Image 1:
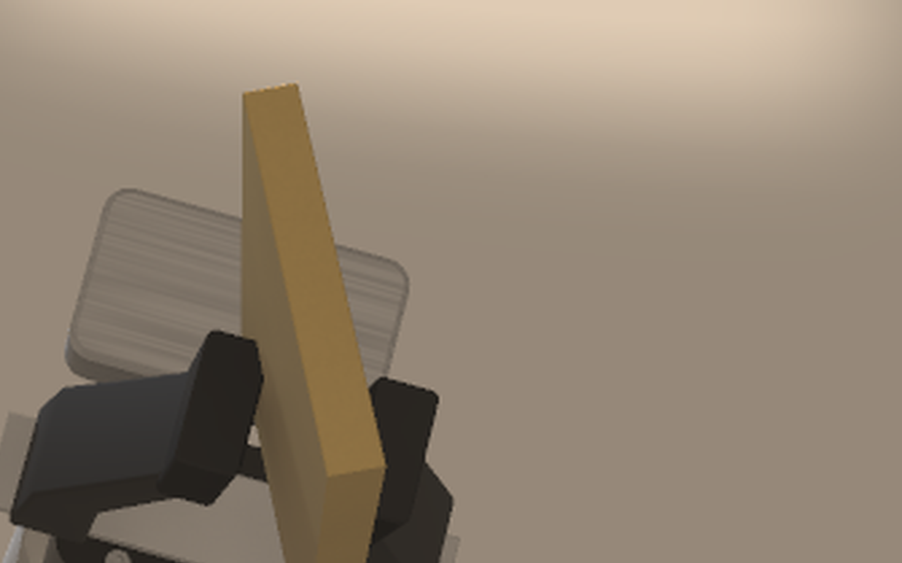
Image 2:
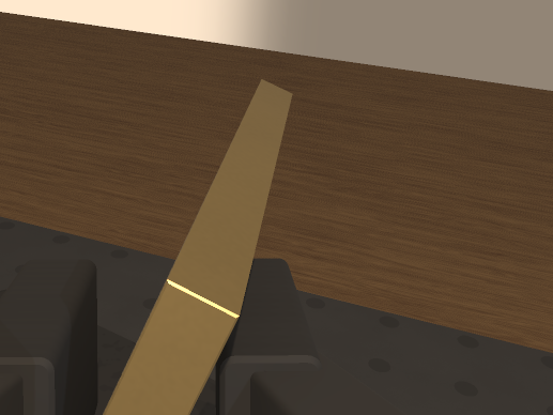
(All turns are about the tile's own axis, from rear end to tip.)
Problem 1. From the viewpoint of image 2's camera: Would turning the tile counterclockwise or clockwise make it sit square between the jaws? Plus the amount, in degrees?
24.4° counterclockwise

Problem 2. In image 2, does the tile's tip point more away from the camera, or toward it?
away
